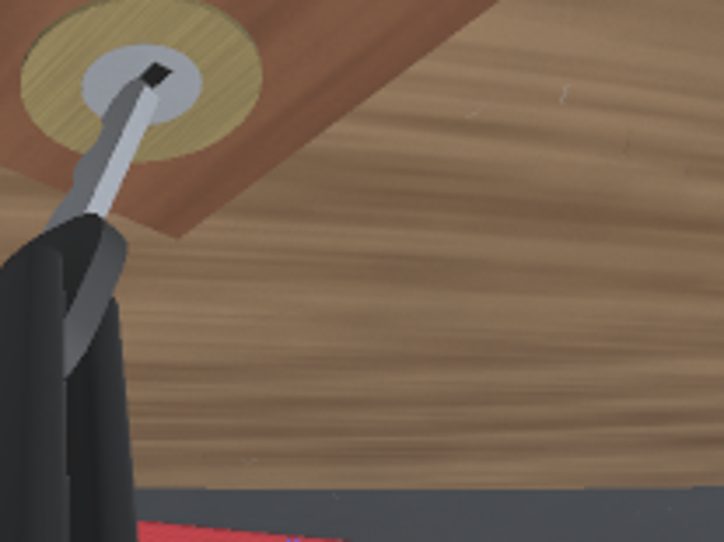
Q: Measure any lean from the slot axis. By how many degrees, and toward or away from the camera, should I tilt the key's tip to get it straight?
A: 4 degrees, toward the camera.
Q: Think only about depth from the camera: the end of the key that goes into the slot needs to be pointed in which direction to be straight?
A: Toward the camera
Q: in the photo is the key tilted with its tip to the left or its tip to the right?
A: right
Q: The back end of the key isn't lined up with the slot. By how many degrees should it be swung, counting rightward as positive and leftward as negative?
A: +22°
